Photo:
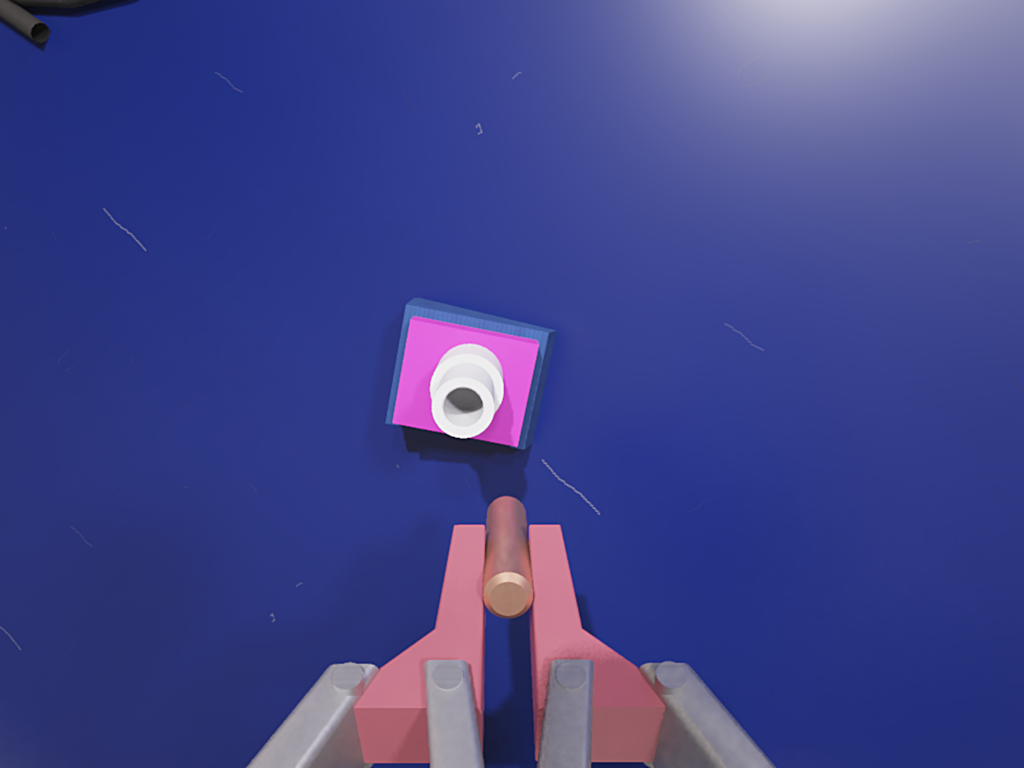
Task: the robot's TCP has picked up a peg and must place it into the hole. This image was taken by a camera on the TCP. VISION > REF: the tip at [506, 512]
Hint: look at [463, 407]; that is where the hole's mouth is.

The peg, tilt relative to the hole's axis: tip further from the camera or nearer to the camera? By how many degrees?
0°
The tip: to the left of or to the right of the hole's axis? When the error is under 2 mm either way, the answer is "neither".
right
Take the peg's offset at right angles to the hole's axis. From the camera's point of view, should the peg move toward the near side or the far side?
Toward the near side.
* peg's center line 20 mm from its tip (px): [507, 552]
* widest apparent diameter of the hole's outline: 41 px
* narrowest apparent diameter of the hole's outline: 40 px
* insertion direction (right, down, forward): [0.00, -0.20, 0.98]
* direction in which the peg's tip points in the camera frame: [0.00, -0.20, 0.98]
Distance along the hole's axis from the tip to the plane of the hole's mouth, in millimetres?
Can't tell exactly when looking along the axis: probably 0 to 4 mm. A side view would help.
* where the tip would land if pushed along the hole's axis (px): [506, 512]
